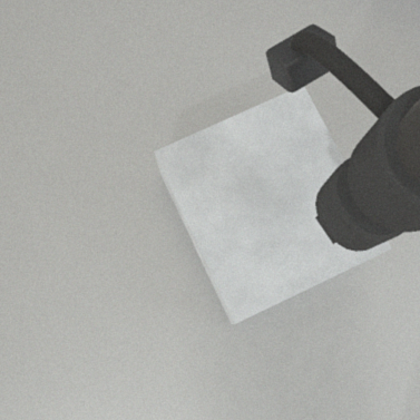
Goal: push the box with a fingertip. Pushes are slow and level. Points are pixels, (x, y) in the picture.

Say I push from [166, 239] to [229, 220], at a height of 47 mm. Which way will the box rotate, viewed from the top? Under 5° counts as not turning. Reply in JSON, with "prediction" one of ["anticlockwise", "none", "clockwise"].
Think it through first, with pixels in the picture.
In the picture, it goes mostly right.
The center of mass is at [266, 208].
The push's line passes through the center of mass.
Pushing right, through the center of mass, slides it with almost no turn.
Answer: {"prediction": "none"}
